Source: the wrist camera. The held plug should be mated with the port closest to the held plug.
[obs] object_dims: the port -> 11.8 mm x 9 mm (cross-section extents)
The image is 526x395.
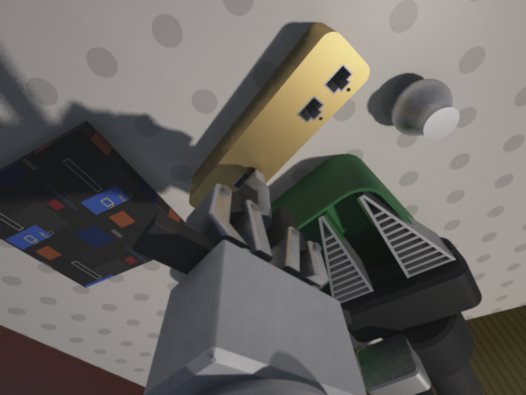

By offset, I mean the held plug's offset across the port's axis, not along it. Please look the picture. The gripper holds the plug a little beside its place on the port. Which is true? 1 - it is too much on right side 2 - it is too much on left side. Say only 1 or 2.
1

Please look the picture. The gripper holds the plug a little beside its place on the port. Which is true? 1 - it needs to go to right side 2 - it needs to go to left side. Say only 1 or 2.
2

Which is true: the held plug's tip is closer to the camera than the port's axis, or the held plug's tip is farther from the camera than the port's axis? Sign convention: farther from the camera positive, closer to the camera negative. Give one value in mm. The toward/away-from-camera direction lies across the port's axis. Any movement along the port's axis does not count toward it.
-5

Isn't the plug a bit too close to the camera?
Yes

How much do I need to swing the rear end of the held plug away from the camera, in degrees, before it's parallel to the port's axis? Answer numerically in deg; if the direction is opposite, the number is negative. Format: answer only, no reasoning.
4

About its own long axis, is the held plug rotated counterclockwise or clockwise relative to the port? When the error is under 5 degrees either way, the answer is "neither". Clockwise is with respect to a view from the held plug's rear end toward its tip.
neither
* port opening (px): [243, 182]
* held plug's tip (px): [254, 178]
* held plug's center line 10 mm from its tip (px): [254, 187]
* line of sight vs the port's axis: 37 degrees
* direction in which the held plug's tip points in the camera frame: [-0.05, -0.59, 0.81]
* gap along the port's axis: 3 mm
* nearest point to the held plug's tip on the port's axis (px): [243, 185]
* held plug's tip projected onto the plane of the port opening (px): [253, 175]
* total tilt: 5 degrees
